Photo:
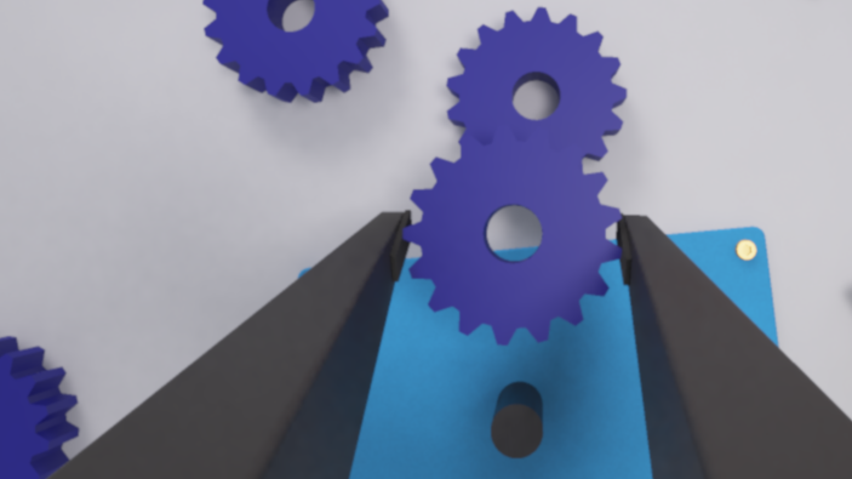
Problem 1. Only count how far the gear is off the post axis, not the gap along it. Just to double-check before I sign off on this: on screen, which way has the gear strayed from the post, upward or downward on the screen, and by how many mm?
Upward, 41.3 mm
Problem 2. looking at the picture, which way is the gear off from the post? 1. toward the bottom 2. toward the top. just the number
2
